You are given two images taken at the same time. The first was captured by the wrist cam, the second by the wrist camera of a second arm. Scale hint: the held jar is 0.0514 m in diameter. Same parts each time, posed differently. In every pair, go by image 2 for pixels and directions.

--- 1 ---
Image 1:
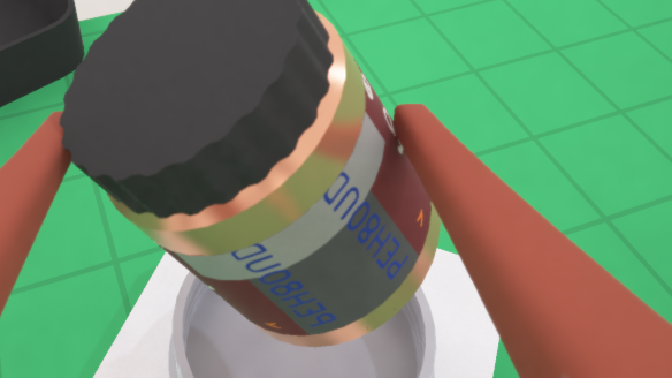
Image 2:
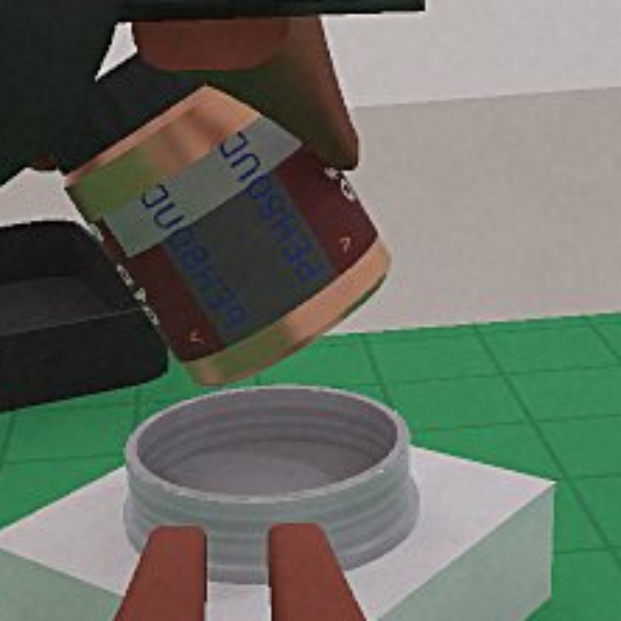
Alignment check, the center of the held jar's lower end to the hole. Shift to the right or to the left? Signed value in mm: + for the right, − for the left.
-7.7

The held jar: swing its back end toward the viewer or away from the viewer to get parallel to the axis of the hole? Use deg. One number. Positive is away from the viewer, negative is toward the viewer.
-6

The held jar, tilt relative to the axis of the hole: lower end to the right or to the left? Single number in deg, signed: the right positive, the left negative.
28

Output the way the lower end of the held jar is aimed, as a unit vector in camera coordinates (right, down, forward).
[0.53, 0.80, 0.28]

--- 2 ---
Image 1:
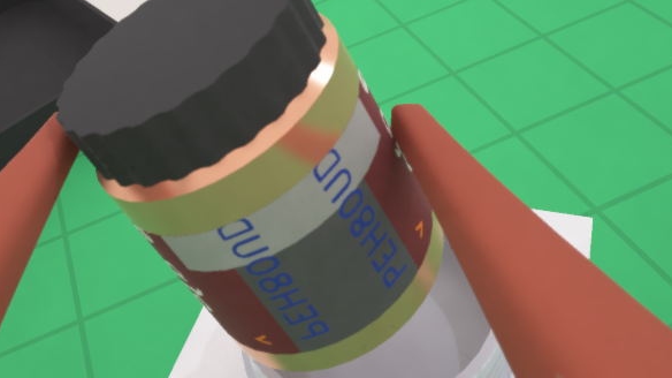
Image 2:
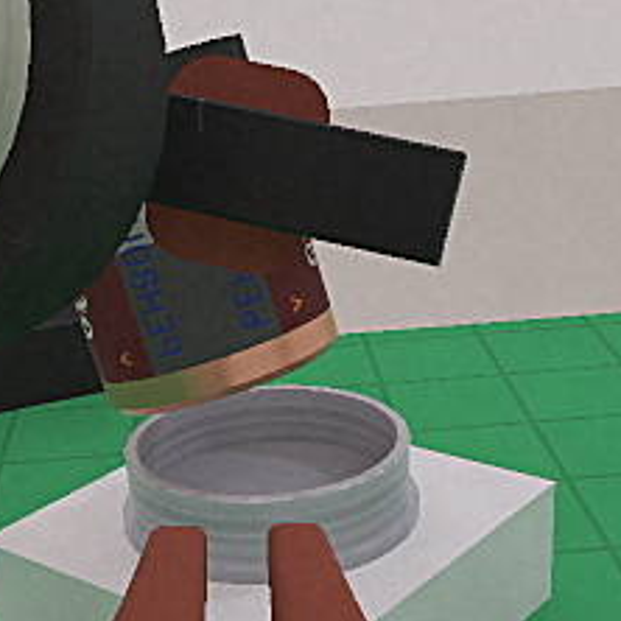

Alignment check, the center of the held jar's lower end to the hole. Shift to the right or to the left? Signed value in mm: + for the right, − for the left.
7.8

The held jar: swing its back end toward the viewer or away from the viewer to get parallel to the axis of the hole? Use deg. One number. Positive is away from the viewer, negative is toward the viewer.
-11

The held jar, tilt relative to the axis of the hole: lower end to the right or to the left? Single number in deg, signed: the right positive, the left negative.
14

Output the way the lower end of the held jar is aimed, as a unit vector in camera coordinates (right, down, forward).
[0.31, 0.92, 0.25]

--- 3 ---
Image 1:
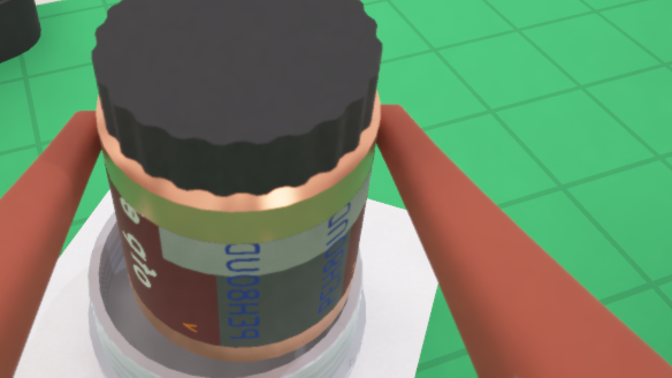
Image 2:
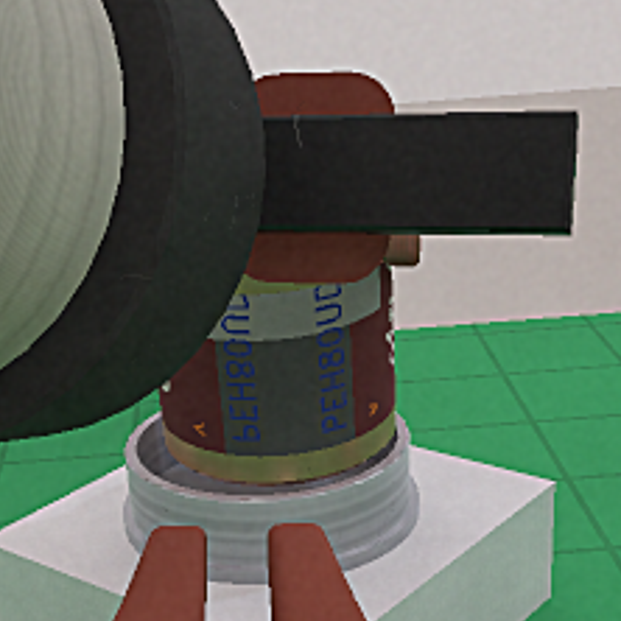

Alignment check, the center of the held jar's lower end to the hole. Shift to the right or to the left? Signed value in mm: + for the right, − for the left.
-3.2

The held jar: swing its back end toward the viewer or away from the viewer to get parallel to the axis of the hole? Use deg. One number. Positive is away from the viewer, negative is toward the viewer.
3

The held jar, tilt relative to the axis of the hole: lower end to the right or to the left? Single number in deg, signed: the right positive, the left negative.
1

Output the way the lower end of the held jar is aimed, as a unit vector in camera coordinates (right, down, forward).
[0.09, 0.87, 0.48]

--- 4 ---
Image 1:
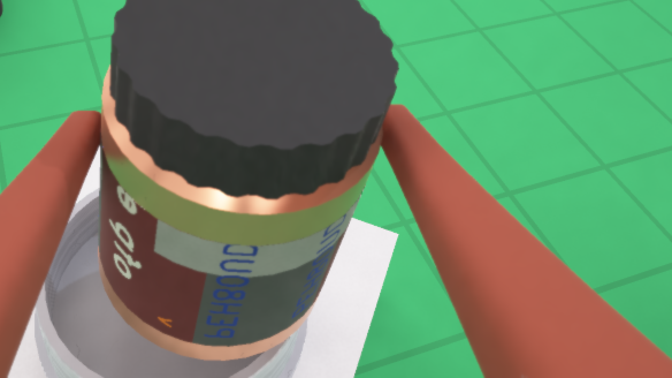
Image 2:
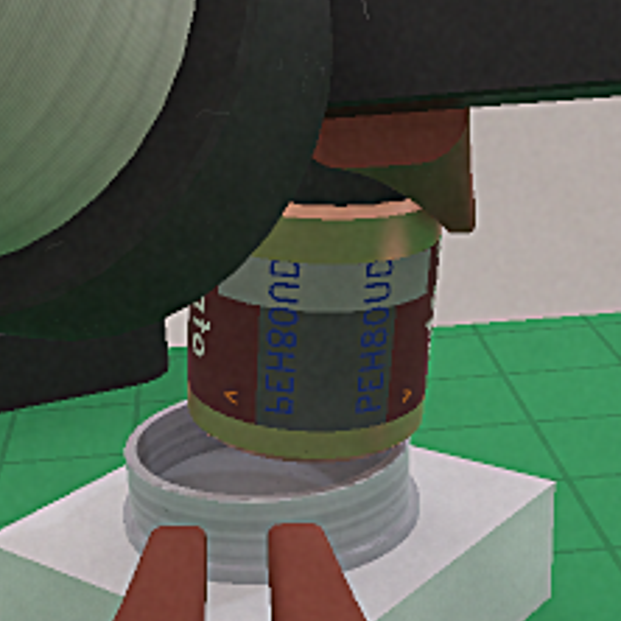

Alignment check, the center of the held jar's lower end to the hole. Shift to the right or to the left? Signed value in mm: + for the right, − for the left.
-8.7

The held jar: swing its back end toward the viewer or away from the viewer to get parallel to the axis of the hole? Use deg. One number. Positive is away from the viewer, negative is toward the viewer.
2

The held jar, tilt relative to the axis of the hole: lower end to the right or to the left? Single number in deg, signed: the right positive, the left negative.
-6

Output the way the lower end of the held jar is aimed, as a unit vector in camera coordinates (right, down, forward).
[-0.03, 0.88, 0.47]

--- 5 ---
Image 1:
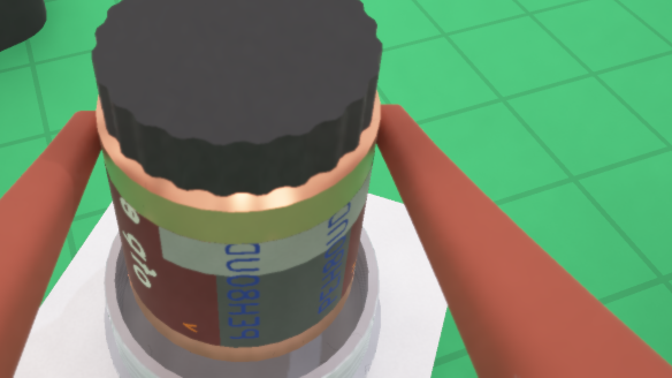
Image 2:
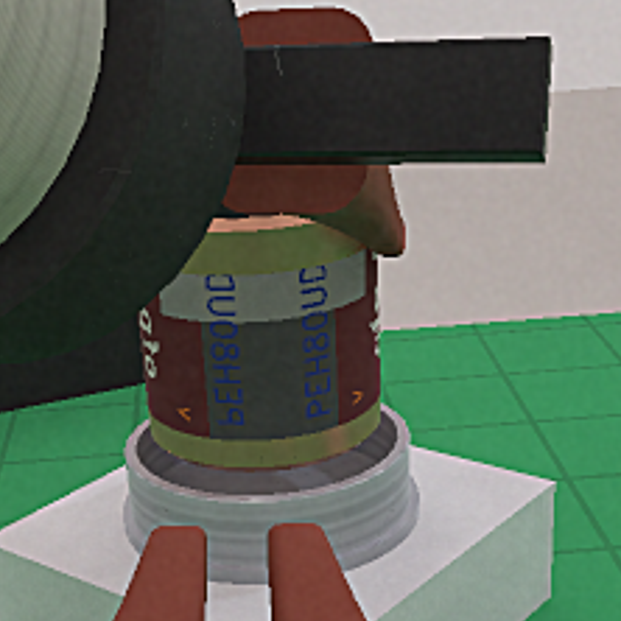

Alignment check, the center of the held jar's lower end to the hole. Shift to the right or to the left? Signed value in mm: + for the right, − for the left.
0.0

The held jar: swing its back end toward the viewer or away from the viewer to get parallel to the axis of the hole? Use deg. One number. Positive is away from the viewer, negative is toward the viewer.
0

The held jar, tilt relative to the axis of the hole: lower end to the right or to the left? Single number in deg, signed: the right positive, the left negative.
0

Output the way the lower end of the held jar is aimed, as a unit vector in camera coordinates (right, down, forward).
[0.07, 0.90, 0.43]
